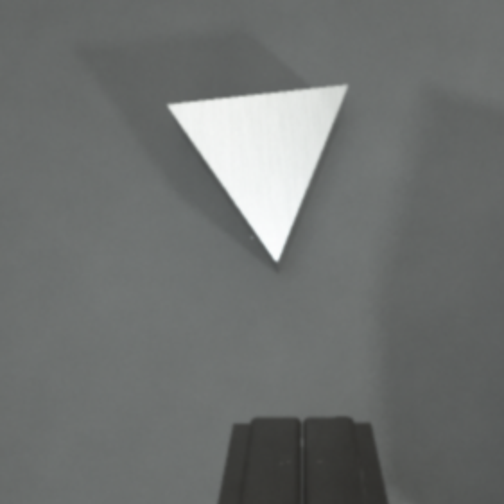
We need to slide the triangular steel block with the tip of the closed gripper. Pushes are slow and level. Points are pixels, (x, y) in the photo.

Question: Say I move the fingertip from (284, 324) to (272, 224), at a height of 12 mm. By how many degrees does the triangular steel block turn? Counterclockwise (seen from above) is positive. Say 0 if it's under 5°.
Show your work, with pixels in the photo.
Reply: In the photo, it goes mostly up.
The center of mass is at (265, 161).
The push's line passes through the center of mass.
Pushing up, through the center of mass, slides it with almost no turn.
Answer: 0
